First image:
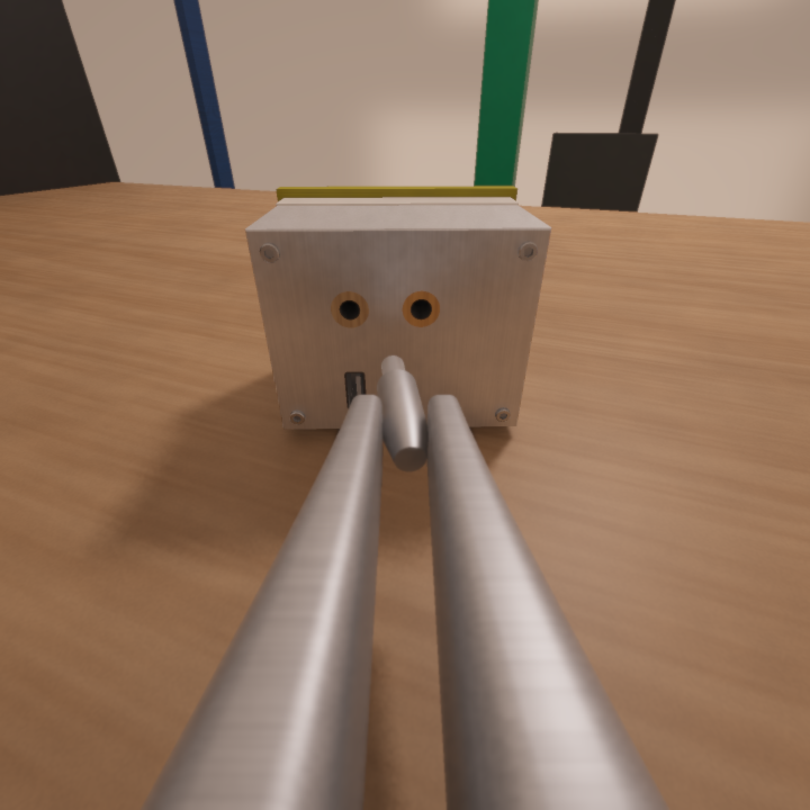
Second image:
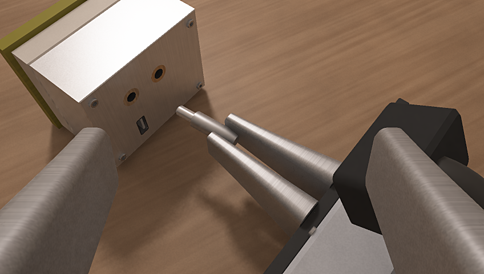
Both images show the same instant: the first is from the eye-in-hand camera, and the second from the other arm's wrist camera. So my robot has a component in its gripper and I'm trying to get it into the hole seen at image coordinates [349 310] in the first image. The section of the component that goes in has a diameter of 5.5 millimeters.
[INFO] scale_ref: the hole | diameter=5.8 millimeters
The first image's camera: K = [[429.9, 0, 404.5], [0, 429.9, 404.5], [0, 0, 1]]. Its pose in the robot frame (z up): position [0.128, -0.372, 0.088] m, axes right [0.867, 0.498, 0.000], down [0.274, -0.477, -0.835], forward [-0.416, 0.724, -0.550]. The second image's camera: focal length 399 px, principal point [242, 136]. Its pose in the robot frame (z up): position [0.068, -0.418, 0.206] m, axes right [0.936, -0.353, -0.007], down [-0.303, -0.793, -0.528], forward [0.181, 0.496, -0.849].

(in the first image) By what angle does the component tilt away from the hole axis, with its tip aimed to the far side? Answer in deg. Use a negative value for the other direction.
1
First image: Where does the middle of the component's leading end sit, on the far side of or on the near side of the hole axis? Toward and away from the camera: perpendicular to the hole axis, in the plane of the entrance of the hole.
far side
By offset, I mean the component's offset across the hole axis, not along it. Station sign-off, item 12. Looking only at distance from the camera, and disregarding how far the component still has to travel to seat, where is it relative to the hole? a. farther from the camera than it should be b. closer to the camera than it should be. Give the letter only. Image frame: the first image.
a
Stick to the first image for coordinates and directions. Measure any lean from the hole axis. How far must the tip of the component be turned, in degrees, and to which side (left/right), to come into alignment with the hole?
5 degrees, right
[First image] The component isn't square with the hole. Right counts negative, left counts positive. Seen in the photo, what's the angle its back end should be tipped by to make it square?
5°
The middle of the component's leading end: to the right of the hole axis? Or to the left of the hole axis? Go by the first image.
right
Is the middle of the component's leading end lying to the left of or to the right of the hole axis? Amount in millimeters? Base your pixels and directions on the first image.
right, 12.4 mm
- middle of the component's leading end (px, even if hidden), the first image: [392, 364]
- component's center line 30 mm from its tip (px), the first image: [406, 438]
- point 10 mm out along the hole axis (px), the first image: [346, 324]
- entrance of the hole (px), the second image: [131, 97]
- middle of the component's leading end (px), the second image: [178, 109]
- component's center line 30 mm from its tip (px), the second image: [226, 135]
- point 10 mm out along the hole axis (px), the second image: [145, 106]
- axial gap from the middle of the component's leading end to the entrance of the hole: 20.7 mm
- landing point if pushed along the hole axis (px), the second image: [150, 90]
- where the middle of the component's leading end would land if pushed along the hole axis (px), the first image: [392, 329]
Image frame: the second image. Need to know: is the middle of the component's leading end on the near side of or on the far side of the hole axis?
far side
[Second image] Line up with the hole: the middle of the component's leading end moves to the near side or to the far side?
near side
